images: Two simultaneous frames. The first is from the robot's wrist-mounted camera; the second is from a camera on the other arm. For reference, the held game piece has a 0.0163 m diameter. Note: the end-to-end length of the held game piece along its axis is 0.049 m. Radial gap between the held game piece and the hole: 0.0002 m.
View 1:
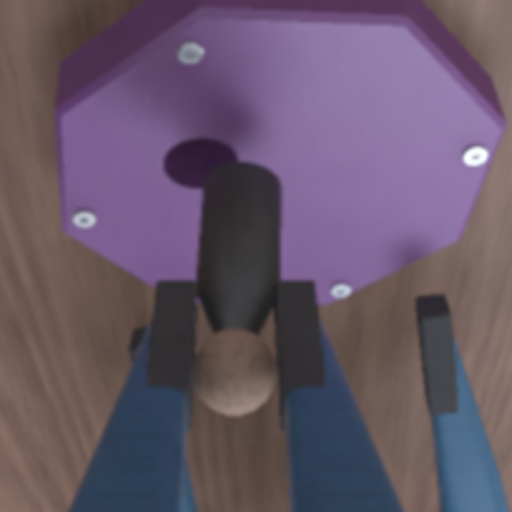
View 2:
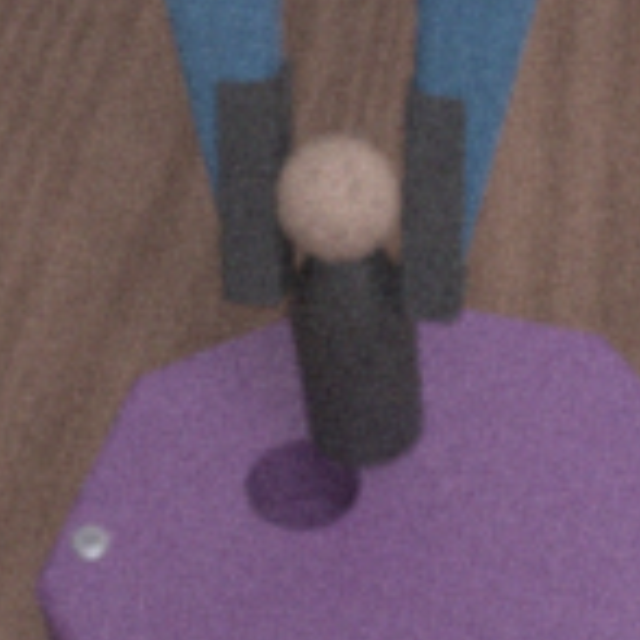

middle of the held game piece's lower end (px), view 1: [242, 185]
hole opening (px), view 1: [201, 164]
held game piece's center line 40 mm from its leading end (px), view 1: [234, 361]
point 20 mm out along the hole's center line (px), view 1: [203, 238]
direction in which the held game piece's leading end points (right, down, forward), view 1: [0.04, -0.73, 0.68]
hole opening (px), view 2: [302, 484]
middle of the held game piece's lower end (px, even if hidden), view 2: [366, 424]
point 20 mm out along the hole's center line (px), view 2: [299, 391]
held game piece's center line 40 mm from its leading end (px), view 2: [339, 210]
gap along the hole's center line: 10.0 mm
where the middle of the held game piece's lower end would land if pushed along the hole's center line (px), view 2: [365, 469]
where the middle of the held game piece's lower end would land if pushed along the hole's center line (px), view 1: [240, 149]
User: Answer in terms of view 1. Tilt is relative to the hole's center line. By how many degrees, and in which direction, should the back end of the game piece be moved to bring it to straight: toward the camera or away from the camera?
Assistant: 2°, toward the camera
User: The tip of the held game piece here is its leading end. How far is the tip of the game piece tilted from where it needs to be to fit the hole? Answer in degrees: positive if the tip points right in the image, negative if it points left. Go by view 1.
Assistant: +5°
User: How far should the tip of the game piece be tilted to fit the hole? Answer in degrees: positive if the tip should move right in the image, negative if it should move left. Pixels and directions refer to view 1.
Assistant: -5°
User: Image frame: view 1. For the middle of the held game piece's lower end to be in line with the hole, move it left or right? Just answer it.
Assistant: left
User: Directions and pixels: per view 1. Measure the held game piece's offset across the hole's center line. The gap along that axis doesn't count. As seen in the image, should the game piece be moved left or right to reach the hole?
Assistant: Left
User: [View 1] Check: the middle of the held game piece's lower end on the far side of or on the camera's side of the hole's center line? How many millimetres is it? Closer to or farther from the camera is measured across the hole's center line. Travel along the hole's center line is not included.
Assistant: camera's side, 4.1 mm
